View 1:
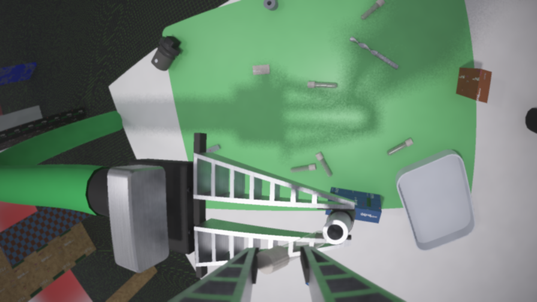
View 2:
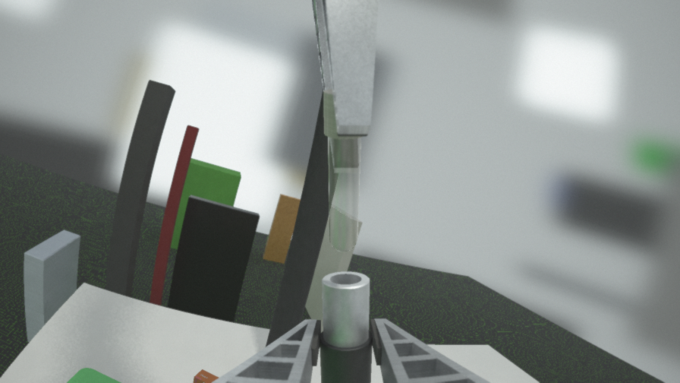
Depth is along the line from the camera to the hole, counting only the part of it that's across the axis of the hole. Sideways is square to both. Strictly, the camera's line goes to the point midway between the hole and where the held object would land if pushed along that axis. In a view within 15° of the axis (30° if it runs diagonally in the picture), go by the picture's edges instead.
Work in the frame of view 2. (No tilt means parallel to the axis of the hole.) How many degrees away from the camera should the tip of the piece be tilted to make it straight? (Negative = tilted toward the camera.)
-21°

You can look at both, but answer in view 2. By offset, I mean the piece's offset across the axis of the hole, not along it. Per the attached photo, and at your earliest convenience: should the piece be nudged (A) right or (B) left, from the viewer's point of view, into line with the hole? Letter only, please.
A

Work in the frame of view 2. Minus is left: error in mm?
-1 mm

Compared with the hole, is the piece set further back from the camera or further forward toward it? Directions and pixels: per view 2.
Further forward

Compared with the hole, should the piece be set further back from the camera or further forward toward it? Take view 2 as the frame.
Further back

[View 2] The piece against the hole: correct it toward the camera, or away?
away
